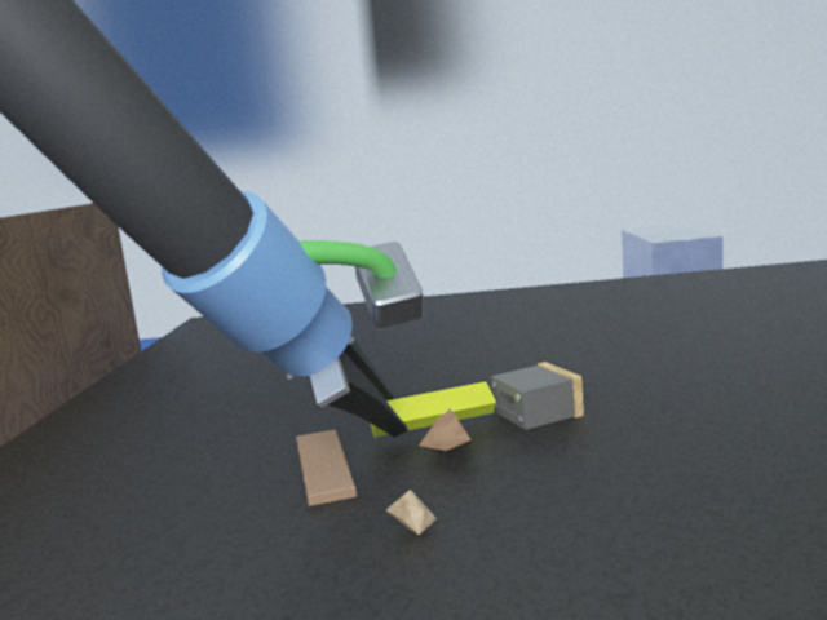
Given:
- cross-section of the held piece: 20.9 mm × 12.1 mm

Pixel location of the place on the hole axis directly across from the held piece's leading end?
(499, 403)
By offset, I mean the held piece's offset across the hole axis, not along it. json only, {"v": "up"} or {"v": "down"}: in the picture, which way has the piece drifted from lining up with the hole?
{"v": "up"}
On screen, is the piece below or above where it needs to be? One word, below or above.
above
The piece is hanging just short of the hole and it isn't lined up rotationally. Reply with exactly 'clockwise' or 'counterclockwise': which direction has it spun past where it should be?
clockwise
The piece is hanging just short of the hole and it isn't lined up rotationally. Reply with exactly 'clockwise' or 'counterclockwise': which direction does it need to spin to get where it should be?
counterclockwise
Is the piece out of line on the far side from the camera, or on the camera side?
On the far side from the camera, 14 mm.
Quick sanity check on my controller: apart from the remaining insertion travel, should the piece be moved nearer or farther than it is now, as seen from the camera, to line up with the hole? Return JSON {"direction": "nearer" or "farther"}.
{"direction": "nearer"}
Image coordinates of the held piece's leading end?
(489, 397)
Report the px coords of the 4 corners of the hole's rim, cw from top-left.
(499, 390), (513, 398), (514, 413), (500, 406)
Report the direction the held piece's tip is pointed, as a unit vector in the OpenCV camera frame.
[0.95, -0.16, 0.26]
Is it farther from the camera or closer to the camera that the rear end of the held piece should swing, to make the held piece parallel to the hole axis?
closer
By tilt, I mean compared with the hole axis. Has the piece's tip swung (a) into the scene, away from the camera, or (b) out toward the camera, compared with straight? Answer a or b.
b
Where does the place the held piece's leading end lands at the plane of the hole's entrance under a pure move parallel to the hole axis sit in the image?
(496, 395)
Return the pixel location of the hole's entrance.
(506, 402)
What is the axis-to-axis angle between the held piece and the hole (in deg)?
7 degrees
